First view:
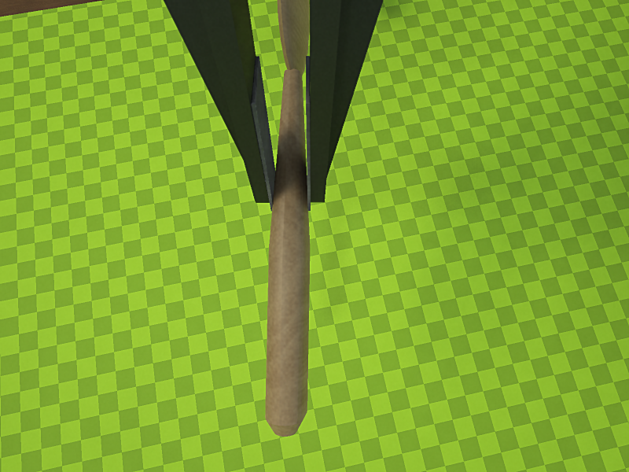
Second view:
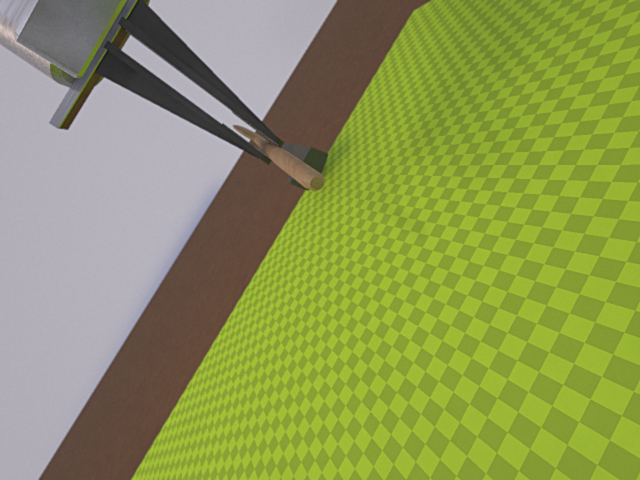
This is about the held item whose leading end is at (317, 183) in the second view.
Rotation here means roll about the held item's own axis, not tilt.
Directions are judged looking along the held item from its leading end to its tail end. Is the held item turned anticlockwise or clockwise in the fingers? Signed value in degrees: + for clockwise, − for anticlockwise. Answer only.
-12
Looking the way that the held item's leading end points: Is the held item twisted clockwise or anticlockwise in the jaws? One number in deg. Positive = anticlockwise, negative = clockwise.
-12
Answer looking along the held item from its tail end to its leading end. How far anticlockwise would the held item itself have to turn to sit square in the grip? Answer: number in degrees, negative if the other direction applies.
12
